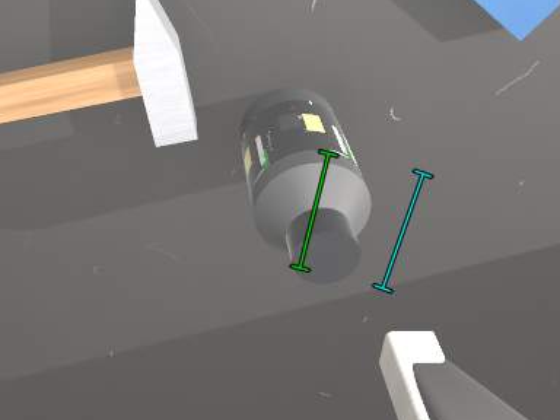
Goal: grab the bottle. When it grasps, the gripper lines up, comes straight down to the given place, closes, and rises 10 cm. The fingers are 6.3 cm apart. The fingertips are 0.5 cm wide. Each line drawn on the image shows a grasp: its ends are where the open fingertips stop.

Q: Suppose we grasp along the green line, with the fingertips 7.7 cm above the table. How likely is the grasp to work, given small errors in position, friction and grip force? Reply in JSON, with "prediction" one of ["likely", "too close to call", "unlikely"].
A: {"prediction": "likely"}
